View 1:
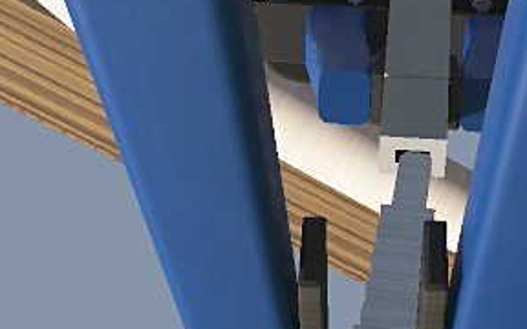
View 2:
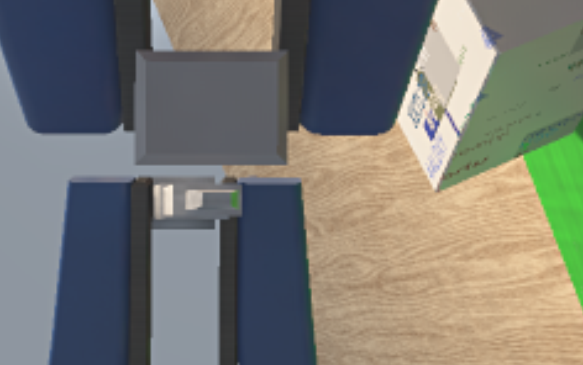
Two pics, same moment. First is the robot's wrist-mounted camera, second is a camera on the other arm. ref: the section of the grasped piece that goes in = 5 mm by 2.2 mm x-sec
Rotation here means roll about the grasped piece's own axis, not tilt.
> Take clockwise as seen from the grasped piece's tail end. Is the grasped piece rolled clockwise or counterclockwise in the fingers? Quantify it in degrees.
0 degrees
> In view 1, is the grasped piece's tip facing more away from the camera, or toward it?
away
